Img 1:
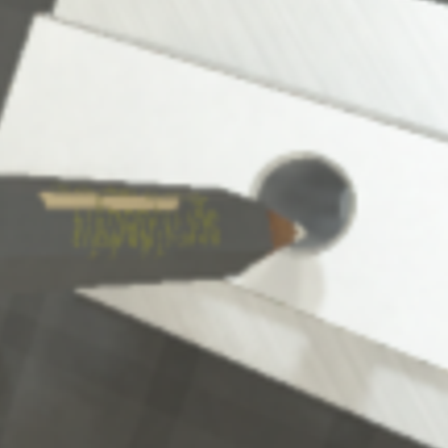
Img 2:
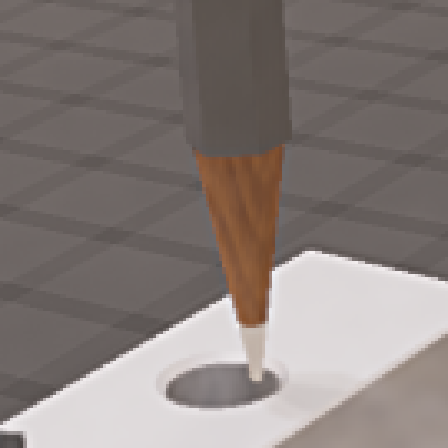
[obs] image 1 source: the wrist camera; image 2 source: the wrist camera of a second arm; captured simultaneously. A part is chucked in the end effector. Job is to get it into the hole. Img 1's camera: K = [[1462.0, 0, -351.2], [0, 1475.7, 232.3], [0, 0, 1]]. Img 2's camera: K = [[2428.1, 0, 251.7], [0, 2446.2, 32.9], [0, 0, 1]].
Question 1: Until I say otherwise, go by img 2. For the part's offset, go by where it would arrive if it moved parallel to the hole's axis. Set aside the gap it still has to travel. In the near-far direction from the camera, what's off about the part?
It's too near the camera.
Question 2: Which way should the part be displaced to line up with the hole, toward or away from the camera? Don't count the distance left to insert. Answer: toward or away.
away
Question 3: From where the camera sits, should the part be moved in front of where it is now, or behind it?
behind
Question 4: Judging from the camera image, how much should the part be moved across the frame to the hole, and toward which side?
3.2 mm toward the left
